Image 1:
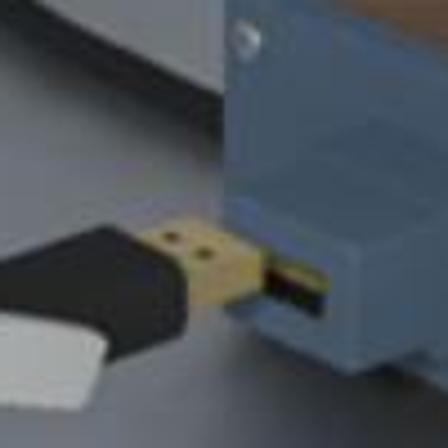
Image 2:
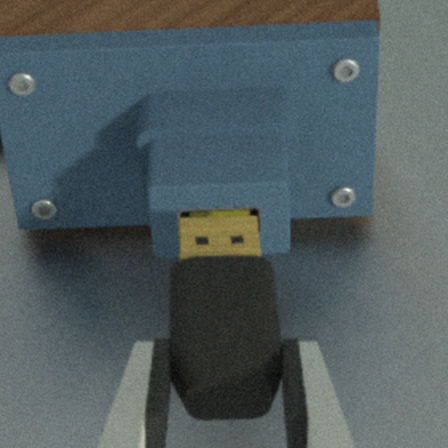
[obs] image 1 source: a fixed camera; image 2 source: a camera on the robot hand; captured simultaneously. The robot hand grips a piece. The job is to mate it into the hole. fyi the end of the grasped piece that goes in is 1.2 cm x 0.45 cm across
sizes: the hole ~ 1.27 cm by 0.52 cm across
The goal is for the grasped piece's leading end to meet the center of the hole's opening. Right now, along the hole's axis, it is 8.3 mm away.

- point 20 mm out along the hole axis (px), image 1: (143, 331)
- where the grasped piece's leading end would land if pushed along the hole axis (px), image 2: (217, 192)
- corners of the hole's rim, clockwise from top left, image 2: (179, 211), (259, 207), (259, 232), (181, 235)
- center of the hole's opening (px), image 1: (285, 282)

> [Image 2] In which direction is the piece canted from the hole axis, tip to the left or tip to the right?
left

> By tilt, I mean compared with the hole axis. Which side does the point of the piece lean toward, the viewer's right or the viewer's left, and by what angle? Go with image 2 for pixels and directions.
The viewer's left, 2°
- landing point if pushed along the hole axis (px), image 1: (285, 231)
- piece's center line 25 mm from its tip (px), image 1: (50, 313)
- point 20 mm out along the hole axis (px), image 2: (221, 308)
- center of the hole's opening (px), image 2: (220, 222)
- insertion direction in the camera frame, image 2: [-0.01, -0.70, 0.71]
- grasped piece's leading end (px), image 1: (226, 251)
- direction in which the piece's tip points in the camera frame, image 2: [-0.04, -0.70, 0.72]
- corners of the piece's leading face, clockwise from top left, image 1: (190, 213), (265, 250), (263, 288), (189, 251)
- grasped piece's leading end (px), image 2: (218, 227)

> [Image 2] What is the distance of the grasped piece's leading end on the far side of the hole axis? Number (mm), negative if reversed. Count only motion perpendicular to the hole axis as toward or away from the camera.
-6.0

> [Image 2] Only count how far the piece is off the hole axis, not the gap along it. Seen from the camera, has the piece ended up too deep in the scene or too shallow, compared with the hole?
Too shallow

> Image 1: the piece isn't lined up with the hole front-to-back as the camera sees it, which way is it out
forward, toward the camera

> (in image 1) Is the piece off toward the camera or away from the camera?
toward the camera
